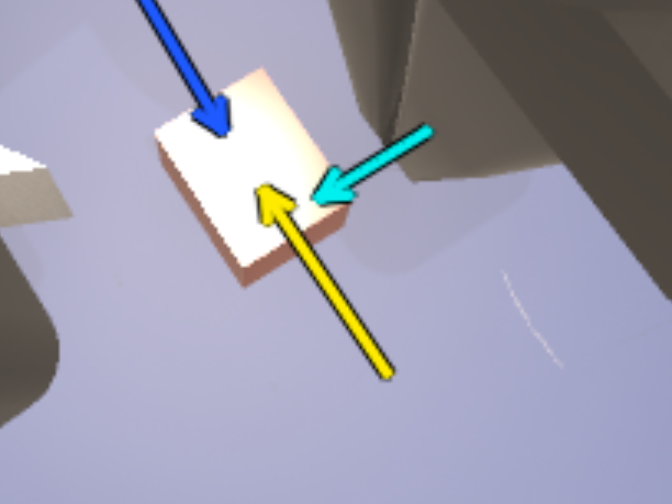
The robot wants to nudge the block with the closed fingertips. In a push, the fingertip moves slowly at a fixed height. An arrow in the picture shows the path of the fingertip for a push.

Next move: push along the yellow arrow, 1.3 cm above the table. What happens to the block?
It slides along with almost no turn.
